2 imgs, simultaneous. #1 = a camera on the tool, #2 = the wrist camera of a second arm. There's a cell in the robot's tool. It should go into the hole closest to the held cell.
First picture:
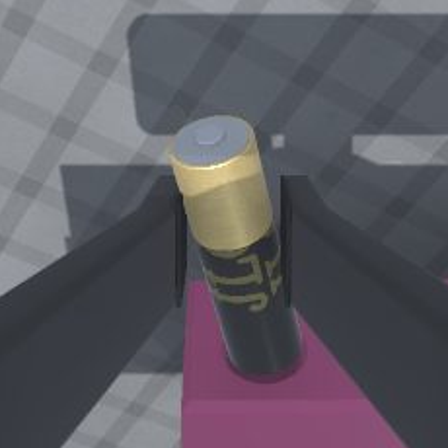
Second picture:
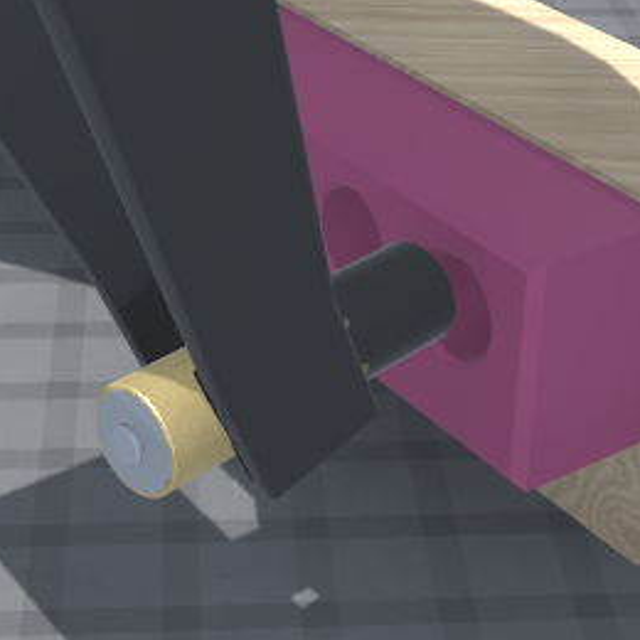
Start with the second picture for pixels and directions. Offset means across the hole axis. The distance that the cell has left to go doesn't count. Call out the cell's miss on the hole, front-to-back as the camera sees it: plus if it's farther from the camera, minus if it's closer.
-3.0 mm

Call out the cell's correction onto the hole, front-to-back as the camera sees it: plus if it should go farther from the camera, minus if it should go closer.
+3.0 mm

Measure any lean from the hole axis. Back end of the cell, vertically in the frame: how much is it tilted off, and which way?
7°, down

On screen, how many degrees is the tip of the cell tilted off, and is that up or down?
7°, up

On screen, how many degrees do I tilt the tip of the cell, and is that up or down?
7°, down

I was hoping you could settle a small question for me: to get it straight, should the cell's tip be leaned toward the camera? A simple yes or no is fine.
Yes

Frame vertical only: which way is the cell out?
Toward the top

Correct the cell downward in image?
Yes
